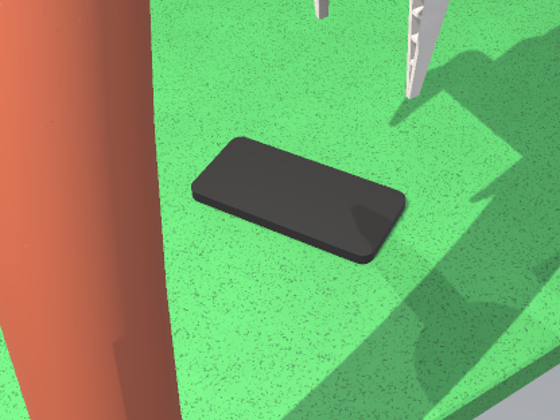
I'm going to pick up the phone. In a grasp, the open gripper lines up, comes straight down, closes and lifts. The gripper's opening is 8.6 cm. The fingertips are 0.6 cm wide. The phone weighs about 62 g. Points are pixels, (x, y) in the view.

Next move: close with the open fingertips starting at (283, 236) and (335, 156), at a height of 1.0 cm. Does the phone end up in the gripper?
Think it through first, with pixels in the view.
Way in: clear.
Between the pads: nothing. They close 0.2 cm short of it.
Answer: No.
